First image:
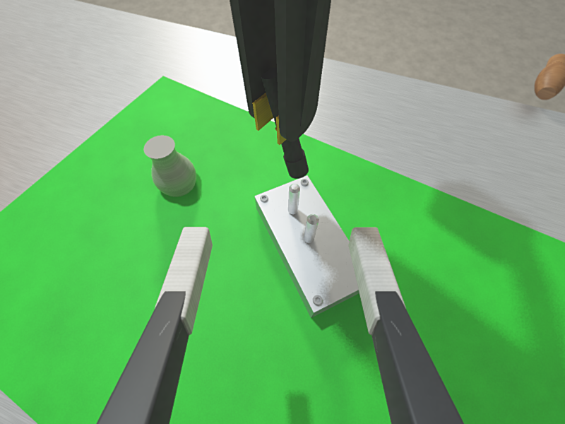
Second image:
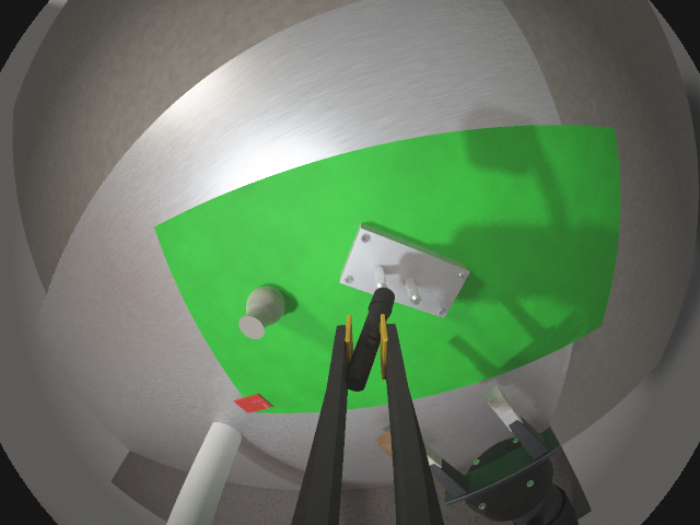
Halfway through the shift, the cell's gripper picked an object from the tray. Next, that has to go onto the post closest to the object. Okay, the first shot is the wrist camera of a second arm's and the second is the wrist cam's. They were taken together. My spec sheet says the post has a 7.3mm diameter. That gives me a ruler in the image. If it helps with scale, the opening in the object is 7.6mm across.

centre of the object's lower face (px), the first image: [298, 171]
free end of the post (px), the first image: [294, 186]
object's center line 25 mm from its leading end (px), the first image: [289, 139]
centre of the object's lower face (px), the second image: [384, 296]
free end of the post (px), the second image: [382, 289]
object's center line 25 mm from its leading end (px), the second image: [375, 324]
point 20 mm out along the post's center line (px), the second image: [384, 305]
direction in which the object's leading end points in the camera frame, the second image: [0.29, -0.40, 0.87]
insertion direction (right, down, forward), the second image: [0.04, -0.33, 0.94]
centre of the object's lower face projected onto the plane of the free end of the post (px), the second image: [382, 285]
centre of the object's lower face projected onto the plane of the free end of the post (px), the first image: [297, 184]

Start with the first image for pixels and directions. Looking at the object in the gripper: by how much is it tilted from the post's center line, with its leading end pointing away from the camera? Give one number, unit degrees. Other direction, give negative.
-5

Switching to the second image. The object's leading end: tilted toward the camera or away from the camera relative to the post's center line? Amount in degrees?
2° toward

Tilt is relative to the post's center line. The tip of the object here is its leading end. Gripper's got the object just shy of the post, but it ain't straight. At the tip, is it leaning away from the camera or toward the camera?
Toward
